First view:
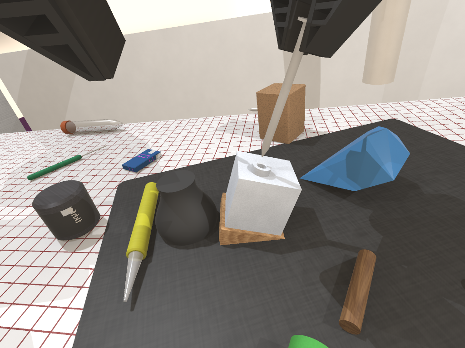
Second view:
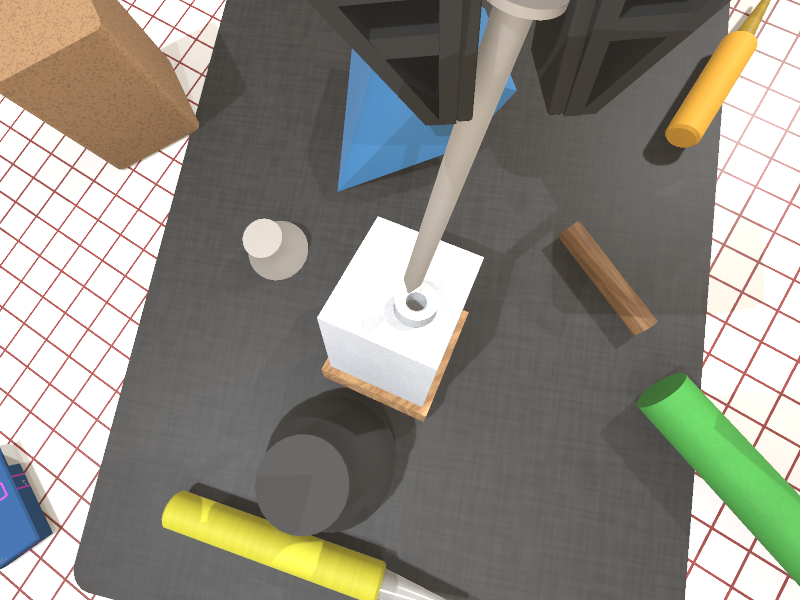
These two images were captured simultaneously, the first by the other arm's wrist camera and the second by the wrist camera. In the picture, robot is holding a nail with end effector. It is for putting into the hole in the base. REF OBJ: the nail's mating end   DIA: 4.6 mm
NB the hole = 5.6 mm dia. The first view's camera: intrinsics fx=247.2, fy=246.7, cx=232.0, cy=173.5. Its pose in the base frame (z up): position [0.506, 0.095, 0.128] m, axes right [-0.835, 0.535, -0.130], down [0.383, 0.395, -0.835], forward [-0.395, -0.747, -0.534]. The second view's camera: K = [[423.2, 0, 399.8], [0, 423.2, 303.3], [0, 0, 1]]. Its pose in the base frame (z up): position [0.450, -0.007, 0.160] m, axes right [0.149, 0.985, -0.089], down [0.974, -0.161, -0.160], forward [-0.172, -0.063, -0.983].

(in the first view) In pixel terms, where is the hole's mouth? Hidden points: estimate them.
(262, 165)

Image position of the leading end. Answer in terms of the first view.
(262, 156)

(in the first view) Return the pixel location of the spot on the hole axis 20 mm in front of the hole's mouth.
(272, 135)

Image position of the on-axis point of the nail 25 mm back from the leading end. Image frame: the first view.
(275, 119)

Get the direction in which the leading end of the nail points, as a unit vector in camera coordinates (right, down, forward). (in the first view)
[-0.21, 0.76, 0.61]

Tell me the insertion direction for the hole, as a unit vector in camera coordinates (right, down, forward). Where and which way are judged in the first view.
[-0.22, 0.82, 0.52]

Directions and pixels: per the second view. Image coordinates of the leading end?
(408, 292)

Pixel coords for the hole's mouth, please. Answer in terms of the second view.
(416, 300)

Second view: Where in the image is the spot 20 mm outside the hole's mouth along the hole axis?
(424, 258)

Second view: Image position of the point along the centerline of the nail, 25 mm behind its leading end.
(429, 237)

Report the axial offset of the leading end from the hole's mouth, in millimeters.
4.6

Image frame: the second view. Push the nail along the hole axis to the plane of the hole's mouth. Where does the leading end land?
(407, 300)

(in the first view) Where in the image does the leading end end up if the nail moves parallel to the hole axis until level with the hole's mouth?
(259, 163)

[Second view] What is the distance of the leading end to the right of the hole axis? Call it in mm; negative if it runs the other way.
-2.3

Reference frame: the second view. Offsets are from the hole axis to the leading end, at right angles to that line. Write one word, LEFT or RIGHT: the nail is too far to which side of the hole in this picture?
LEFT

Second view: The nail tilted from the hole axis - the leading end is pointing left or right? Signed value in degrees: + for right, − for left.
-6

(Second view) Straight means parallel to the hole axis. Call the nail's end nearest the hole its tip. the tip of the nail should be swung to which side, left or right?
right

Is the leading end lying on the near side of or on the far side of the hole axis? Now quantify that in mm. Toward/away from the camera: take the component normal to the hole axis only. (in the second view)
0.6 mm to the near side

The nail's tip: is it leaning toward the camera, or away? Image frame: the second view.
away

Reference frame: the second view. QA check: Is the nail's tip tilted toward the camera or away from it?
The tip is tilted 2° away from the camera.

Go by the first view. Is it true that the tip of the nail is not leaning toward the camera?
Yes

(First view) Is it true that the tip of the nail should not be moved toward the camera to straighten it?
No

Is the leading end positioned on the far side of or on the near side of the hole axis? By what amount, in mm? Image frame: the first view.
1.7 mm to the far side

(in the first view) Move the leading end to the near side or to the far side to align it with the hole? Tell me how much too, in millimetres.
1.7 mm to the near side
